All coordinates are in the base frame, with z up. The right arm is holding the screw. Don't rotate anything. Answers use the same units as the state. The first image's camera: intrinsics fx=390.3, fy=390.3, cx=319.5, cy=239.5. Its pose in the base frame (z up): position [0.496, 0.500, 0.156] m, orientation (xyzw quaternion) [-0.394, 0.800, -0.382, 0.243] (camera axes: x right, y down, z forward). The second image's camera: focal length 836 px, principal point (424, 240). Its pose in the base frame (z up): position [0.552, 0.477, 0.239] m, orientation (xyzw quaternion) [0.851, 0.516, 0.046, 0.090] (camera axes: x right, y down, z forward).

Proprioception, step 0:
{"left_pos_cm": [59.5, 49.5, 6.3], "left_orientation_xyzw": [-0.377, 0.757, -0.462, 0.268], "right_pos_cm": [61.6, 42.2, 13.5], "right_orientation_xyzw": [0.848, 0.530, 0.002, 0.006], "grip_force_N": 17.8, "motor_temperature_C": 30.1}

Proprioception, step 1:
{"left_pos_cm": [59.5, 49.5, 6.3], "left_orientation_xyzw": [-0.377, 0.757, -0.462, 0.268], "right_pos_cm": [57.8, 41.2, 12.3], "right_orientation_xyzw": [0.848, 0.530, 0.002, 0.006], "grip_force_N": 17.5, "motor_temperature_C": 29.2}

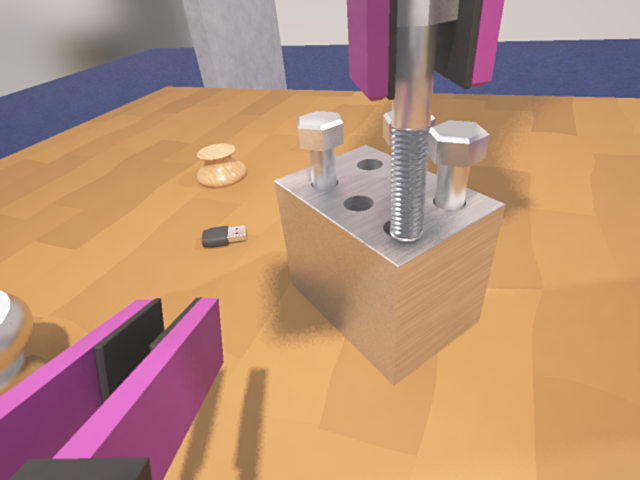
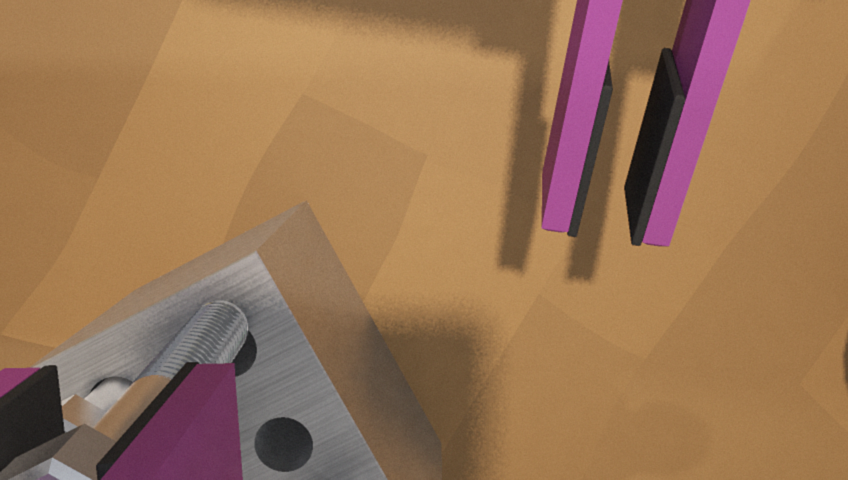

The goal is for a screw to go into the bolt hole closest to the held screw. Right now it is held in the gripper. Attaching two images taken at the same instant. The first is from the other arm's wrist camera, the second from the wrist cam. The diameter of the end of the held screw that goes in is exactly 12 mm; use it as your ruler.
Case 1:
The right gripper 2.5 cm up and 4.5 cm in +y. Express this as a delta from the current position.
[0.0, 4.5, 2.5]
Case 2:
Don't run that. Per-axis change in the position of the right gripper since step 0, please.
[-3.8, -1.0, -1.2]
